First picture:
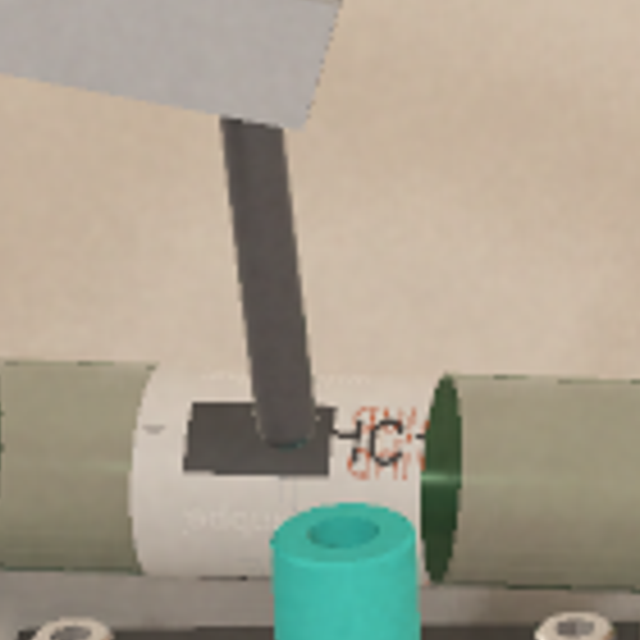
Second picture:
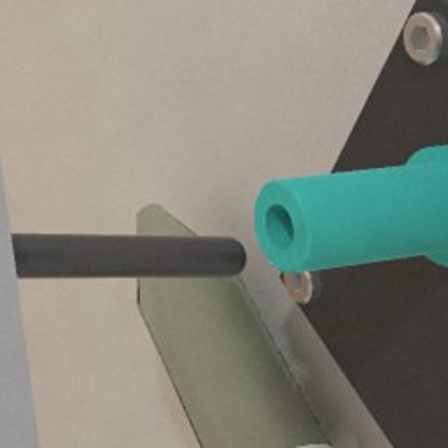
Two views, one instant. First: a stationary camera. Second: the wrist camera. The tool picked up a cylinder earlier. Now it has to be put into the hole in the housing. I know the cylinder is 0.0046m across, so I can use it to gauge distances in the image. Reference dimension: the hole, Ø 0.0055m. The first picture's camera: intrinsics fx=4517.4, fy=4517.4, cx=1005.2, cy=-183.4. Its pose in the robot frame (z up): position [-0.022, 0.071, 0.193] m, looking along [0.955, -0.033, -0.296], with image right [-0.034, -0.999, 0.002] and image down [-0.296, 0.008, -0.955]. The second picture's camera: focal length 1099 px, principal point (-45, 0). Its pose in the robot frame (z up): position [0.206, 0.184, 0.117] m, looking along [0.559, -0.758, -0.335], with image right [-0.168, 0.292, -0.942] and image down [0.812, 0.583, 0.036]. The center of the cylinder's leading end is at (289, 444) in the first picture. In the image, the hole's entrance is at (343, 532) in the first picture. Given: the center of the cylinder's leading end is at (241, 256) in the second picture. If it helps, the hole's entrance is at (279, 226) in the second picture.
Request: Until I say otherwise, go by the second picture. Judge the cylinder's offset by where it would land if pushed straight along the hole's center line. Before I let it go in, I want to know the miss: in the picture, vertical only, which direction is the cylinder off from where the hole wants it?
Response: Down
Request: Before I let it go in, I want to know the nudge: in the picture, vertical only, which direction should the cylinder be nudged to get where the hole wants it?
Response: Up
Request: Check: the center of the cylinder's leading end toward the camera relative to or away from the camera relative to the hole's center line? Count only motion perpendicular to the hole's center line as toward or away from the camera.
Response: Toward
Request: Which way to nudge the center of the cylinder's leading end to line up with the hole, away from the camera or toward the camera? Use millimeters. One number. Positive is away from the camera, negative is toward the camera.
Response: 2.5
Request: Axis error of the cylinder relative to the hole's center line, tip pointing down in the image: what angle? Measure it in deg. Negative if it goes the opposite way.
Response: 6
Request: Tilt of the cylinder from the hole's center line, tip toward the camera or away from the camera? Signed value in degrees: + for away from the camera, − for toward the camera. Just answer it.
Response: 10
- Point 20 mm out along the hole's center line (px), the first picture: (332, 292)
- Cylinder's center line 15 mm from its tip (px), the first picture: (270, 282)
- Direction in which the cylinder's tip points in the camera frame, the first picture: [0.02, 0.88, 0.48]
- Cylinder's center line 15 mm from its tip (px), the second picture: (136, 256)
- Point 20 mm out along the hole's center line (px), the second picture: (131, 245)
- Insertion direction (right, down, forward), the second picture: [0.94, -0.04, 0.34]
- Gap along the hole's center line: 7.6 mm
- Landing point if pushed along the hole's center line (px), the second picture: (296, 249)
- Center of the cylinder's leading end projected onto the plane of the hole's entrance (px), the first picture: (293, 534)
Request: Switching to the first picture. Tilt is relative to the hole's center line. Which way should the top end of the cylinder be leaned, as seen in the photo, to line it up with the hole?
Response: Right
